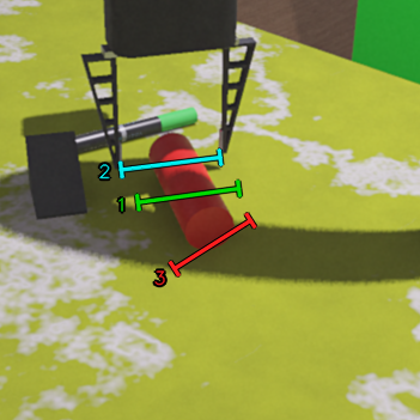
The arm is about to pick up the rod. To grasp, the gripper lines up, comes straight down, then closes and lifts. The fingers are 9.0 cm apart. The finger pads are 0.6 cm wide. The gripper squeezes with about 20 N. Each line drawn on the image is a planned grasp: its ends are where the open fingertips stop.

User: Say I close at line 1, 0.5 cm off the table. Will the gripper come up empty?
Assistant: No
